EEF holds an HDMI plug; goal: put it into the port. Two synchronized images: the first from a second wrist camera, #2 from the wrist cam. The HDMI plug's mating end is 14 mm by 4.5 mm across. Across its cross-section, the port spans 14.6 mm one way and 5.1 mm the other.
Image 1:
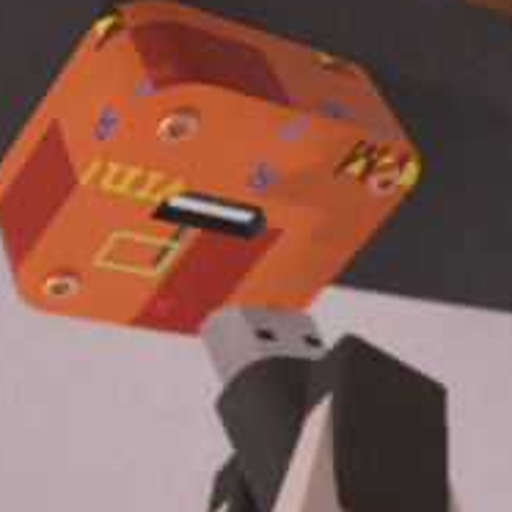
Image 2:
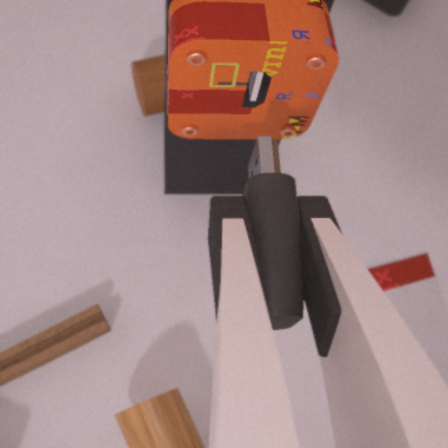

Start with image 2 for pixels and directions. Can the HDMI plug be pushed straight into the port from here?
Yes. It's lined up and straight, so slide it straight in.
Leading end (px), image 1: (262, 320)
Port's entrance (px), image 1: (214, 214)
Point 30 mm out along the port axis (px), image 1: (316, 429)
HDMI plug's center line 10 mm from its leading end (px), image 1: (298, 395)
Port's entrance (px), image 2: (256, 90)
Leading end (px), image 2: (263, 151)
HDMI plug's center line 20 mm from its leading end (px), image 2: (270, 240)
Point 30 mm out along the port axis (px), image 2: (268, 214)
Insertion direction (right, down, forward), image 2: [0.00, -0.93, 0.37]
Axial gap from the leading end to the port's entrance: 15.7 mm
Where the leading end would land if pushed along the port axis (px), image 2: (257, 89)
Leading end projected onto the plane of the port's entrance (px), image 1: (212, 214)
